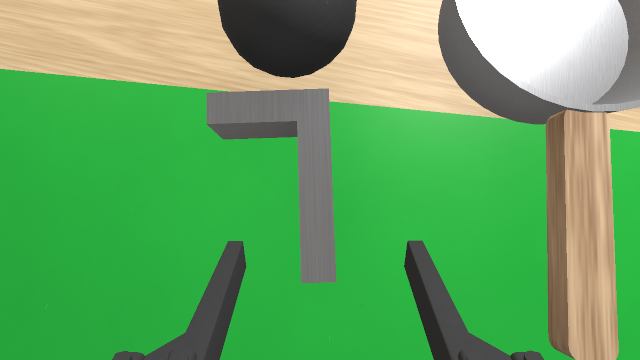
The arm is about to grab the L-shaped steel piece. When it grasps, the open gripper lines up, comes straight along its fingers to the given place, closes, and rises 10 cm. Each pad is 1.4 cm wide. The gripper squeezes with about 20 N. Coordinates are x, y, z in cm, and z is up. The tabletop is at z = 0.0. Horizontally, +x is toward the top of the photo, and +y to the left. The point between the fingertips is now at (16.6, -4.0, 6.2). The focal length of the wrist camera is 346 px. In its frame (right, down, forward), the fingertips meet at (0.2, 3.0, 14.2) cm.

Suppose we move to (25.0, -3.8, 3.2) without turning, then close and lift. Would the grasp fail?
Yes

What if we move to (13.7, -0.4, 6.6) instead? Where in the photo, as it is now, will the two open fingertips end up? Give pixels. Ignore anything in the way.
(146, 332) and (316, 331)

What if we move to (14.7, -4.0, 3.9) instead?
(254, 292) and (395, 292)

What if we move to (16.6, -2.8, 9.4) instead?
(183, 261) and (391, 261)
